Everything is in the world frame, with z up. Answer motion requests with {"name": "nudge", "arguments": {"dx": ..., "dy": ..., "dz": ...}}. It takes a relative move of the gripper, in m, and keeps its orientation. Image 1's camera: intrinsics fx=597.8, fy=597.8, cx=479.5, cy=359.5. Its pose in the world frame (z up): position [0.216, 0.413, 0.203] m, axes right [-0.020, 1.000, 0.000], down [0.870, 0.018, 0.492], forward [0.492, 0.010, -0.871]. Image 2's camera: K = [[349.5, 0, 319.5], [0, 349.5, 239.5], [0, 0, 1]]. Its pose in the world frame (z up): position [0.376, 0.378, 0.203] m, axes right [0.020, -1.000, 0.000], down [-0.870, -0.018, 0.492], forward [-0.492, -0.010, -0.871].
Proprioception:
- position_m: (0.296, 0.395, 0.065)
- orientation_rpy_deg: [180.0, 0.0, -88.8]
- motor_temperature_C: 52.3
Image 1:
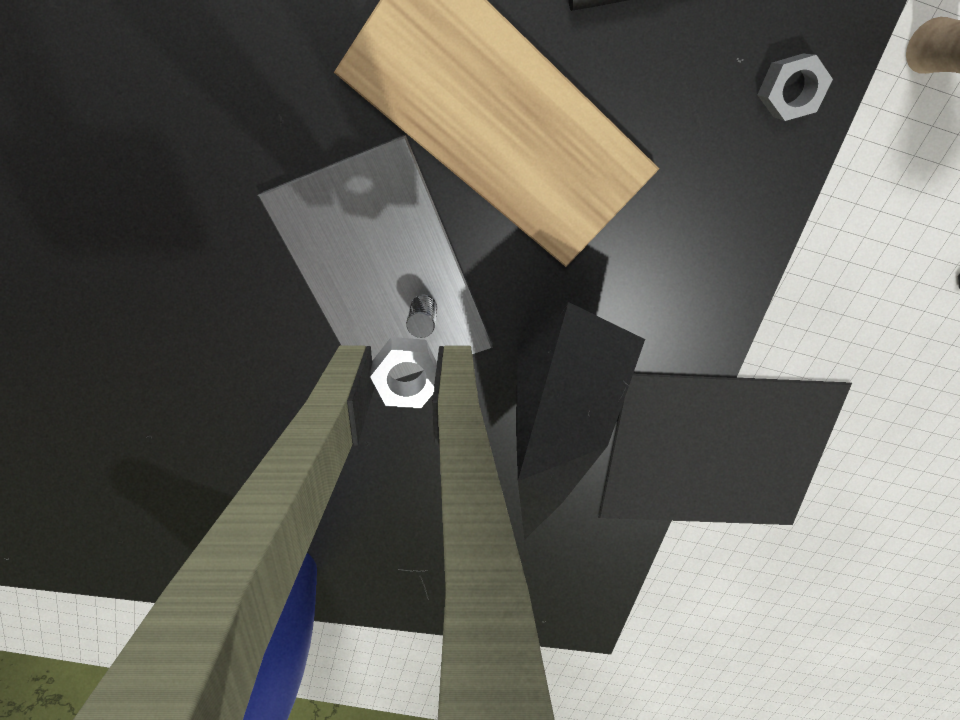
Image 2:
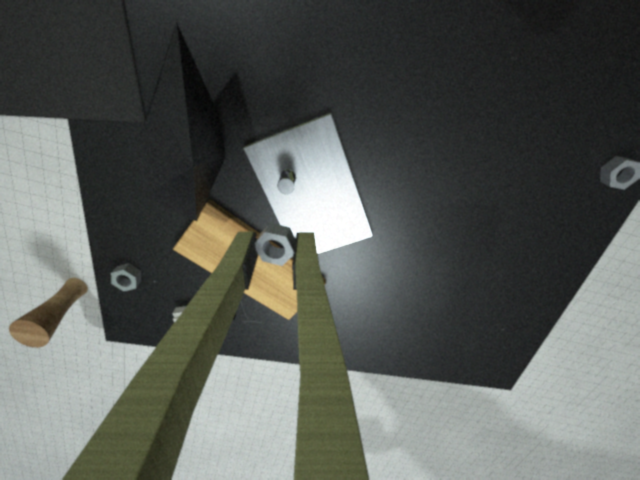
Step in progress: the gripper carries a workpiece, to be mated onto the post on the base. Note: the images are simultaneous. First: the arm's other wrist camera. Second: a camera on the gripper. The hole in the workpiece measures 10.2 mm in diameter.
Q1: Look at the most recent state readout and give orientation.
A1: [180.0, 0.0, -88.8]
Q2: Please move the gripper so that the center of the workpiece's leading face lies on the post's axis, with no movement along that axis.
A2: {"name": "nudge", "arguments": {"dx": 0.009, "dy": 0.000, "dz": 0.000}}
